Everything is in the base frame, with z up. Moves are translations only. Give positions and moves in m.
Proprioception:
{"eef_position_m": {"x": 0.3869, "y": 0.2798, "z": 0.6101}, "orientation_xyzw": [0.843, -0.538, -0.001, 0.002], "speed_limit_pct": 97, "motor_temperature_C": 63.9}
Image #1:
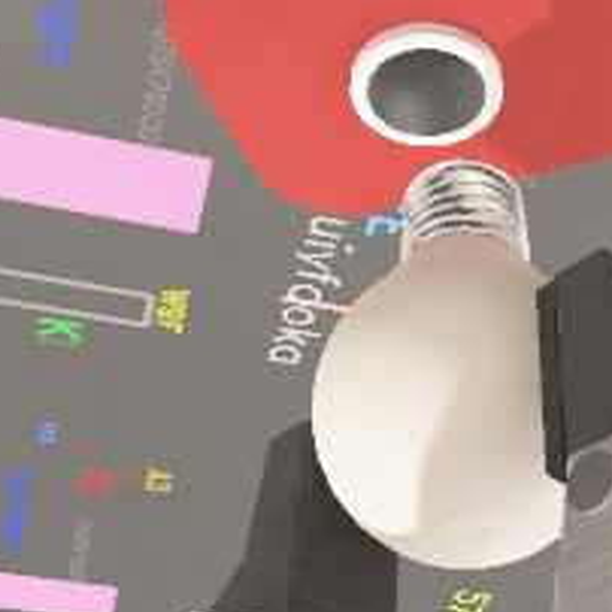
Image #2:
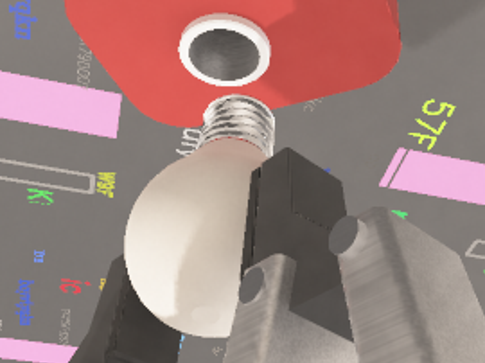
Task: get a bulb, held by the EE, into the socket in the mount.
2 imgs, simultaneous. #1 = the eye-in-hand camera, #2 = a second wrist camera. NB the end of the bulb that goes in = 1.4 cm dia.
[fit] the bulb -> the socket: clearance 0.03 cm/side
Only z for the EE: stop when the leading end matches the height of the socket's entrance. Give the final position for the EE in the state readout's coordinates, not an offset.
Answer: {"x": 0.3869, "y": 0.2798, "z": 0.5943}

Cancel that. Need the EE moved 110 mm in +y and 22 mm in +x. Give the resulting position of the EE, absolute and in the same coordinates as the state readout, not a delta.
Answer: {"x": 0.4089, "y": 0.3898, "z": 0.6101}
